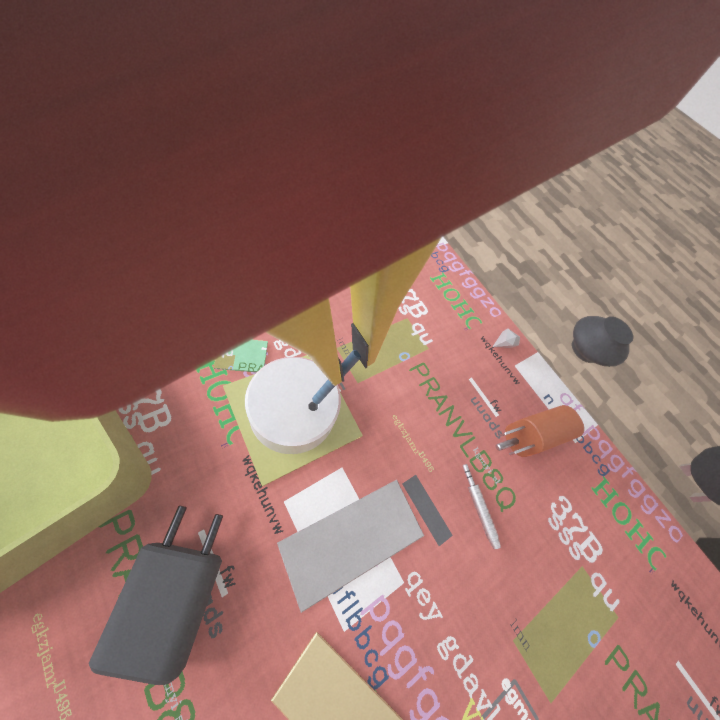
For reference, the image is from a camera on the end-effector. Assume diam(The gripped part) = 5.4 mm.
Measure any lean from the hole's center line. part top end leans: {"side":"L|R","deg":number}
{"side":"R","deg":18}
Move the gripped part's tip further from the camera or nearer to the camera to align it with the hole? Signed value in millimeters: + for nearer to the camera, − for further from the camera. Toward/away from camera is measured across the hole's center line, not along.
0.7
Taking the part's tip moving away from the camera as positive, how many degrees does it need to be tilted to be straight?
19°
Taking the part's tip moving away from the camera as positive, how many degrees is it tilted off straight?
-19°
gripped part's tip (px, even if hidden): (316, 400)
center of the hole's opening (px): (313, 406)
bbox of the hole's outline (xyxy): [308, 401, 318, 410]
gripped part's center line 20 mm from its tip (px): (333, 381)
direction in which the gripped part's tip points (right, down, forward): [-0.53, 0.59, 0.61]
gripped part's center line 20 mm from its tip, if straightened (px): (319, 387)
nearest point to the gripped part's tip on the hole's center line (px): (314, 401)
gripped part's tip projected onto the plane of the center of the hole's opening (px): (314, 405)
